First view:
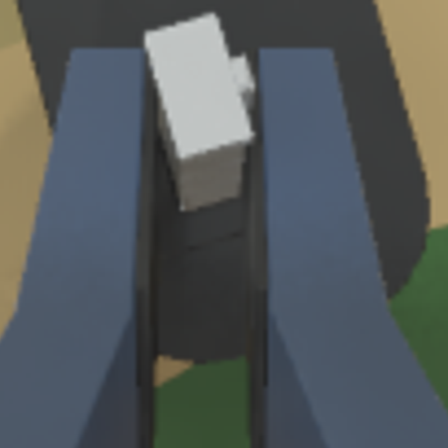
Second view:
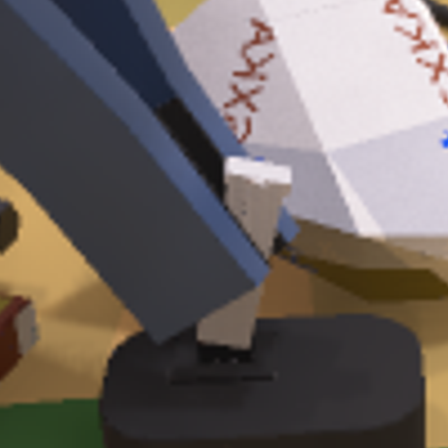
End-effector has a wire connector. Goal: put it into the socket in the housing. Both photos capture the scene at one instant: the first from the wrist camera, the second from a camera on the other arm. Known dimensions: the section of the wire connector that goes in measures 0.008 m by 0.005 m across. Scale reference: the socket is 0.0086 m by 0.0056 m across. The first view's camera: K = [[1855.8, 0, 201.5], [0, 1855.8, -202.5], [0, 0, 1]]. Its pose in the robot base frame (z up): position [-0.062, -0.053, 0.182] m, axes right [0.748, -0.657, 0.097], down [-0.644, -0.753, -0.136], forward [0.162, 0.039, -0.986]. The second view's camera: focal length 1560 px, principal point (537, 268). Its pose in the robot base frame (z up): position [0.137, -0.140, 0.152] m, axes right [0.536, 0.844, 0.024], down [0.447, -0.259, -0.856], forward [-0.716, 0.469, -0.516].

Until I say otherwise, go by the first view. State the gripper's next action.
Swing the wire connector's back end 5 degrees to the right and 14 degrees toward the bottom of the picture, pivoting on its tip. Then guide it straight in.
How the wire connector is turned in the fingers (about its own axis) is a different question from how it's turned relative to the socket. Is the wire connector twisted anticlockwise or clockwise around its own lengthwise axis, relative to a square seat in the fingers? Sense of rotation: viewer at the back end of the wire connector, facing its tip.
anticlockwise
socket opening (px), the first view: (195, 157)
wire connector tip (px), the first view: (198, 159)
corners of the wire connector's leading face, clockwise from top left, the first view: (158, 124), (212, 108), (239, 195), (183, 212)
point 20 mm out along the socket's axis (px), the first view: (219, 171)
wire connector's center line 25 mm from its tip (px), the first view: (197, 97)
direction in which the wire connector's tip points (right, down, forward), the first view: [0.00, 0.37, 0.93]
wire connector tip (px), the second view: (222, 337)
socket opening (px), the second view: (224, 353)
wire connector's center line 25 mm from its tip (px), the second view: (253, 195)
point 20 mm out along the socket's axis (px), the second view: (213, 241)
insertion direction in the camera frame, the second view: [-0.02, 0.86, 0.52]
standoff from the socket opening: 2.9 mm
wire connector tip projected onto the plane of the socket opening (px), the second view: (224, 353)
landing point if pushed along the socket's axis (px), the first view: (195, 157)
